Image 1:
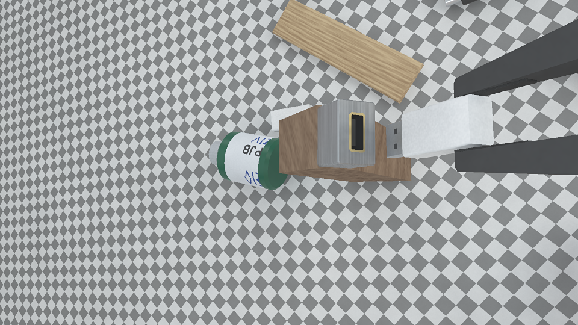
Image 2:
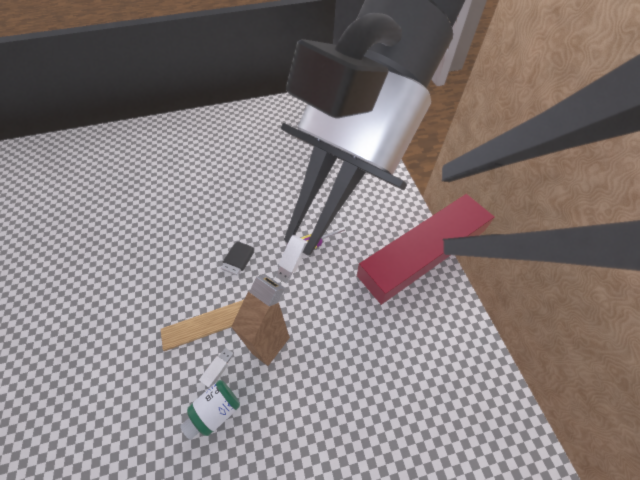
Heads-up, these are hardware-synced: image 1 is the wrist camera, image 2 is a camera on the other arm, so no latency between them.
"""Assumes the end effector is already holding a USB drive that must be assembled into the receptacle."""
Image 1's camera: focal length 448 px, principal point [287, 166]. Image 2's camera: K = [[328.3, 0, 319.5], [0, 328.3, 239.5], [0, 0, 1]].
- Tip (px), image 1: [390, 141]
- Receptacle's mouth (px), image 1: [357, 132]
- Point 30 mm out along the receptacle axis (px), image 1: [412, 118]
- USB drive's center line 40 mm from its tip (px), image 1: [477, 120]
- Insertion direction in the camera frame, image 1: [-0.40, 0.06, 0.92]
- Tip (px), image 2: [281, 280]
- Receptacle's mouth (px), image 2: [271, 282]
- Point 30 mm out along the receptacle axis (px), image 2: [285, 252]
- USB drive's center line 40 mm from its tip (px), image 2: [299, 240]
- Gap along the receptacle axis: 1.8 mm
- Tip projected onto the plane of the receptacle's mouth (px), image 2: [280, 281]
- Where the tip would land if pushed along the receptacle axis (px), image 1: [387, 142]
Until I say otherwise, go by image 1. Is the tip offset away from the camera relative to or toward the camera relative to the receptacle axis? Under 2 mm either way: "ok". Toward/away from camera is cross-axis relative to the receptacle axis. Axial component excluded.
Away
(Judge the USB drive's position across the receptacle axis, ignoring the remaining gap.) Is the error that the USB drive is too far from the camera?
Yes
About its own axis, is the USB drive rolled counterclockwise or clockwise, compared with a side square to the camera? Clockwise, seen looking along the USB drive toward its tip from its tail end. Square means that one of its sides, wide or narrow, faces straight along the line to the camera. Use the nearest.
Clockwise
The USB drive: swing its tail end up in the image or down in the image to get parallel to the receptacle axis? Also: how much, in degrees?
Down, 2°
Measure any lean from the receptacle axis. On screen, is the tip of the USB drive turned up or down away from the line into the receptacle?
down
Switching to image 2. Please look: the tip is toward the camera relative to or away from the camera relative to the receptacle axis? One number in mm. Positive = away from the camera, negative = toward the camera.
11.1
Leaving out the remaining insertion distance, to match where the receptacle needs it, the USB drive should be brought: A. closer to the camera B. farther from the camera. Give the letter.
A
